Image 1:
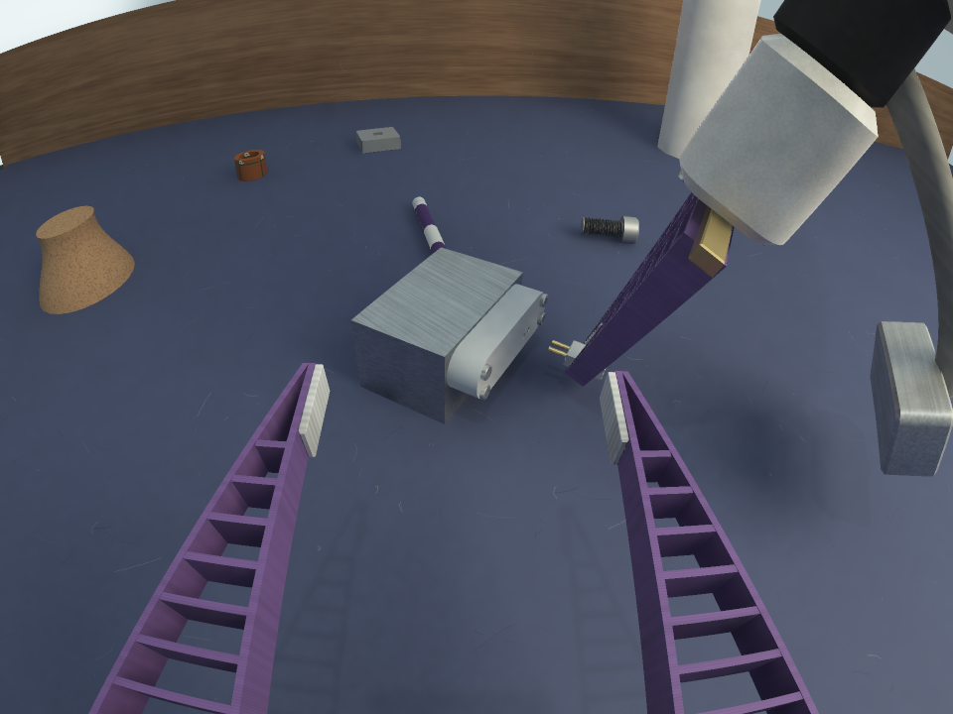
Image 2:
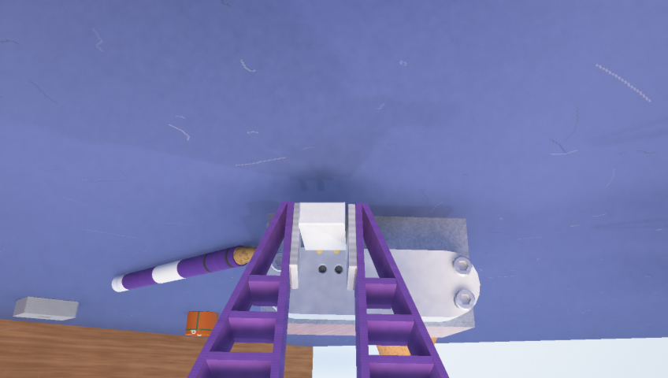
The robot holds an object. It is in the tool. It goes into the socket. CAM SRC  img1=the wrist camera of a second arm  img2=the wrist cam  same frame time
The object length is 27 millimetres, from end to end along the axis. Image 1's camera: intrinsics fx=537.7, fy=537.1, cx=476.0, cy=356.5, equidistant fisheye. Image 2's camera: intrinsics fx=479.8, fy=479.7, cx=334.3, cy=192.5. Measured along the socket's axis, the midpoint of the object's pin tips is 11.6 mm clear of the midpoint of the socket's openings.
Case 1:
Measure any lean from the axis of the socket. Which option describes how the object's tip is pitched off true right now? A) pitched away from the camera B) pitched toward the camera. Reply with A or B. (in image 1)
B

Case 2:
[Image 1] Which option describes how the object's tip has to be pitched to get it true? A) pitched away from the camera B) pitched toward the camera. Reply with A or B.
A

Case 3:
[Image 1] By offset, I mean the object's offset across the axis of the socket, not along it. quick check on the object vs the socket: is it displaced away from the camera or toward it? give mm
away from the camera, 2.7 mm

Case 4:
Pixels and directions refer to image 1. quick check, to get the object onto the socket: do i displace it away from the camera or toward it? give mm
toward the camera, 2.7 mm

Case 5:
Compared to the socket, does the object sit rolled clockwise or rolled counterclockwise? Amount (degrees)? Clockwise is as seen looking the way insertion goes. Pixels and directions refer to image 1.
0 degrees

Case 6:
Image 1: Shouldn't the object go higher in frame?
Yes

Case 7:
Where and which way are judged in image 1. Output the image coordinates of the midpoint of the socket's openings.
(526, 332)

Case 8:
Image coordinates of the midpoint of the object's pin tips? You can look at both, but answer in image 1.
(550, 345)

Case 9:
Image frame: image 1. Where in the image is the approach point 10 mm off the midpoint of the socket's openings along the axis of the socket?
(546, 340)

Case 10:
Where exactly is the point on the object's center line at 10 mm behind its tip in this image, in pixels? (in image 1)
(571, 353)

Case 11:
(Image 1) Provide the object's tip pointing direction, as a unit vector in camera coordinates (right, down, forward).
[-0.90, -0.37, 0.22]

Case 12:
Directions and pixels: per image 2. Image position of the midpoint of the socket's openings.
(330, 268)

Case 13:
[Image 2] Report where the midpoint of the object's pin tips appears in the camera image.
(327, 250)

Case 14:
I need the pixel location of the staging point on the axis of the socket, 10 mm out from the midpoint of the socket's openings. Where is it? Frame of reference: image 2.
(331, 261)

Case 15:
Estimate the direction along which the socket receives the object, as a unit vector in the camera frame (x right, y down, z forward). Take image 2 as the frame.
[-0.03, 0.36, 0.93]

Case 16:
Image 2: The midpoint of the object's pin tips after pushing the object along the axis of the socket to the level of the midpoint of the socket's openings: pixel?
(327, 259)

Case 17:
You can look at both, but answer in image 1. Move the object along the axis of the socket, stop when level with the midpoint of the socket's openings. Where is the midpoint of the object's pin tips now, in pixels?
(526, 336)

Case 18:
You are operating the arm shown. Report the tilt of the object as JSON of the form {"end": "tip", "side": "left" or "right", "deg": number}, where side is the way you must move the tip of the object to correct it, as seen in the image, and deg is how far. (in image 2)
{"end": "tip", "side": "left", "deg": 4}

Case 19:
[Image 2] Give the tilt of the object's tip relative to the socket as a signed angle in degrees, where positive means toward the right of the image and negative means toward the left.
+4°

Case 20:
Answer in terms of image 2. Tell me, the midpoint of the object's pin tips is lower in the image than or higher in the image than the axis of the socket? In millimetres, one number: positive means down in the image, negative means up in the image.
-3.0

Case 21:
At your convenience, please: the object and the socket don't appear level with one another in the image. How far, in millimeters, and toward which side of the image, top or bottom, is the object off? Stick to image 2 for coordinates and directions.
Toward the top, 3.0 mm
